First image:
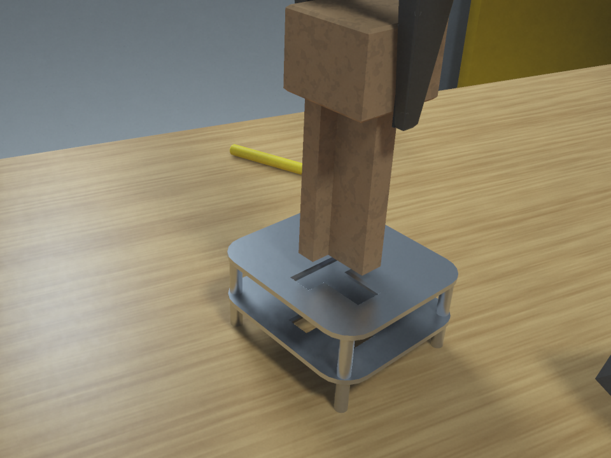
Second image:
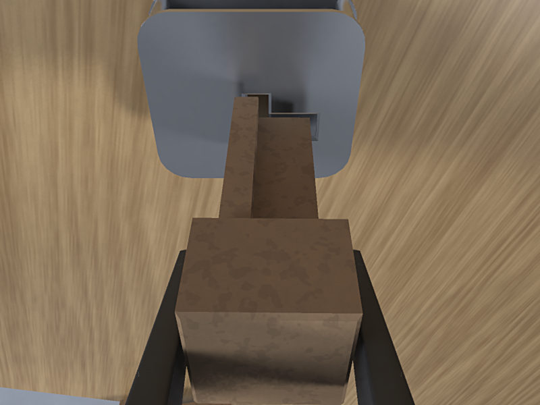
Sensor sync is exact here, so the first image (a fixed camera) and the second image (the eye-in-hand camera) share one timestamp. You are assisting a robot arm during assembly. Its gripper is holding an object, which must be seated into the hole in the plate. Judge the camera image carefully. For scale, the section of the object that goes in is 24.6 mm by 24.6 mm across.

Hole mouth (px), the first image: (343, 280)
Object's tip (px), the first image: (346, 255)
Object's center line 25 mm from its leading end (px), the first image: (351, 194)
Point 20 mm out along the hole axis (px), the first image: (347, 233)
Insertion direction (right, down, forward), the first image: [-0.04, 0.85, 0.53]
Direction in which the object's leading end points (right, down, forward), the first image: [-0.04, 0.86, 0.51]
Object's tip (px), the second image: (272, 129)
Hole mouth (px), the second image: (281, 127)
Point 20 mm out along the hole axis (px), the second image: (282, 161)
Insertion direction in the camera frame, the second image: [0.00, -0.67, 0.74]
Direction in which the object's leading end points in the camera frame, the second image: [0.01, -0.67, 0.75]
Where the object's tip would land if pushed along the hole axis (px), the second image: (272, 117)
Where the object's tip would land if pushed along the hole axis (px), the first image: (345, 272)

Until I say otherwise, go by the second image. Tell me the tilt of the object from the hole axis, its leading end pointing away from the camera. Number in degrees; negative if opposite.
1

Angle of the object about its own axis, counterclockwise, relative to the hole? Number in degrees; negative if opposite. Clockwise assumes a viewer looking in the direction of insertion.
0

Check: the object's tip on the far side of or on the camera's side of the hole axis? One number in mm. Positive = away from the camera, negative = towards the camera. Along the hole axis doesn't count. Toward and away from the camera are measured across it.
-4.2

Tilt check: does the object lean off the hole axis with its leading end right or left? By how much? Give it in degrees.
1° right

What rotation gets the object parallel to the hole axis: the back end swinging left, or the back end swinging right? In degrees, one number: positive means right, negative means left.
1
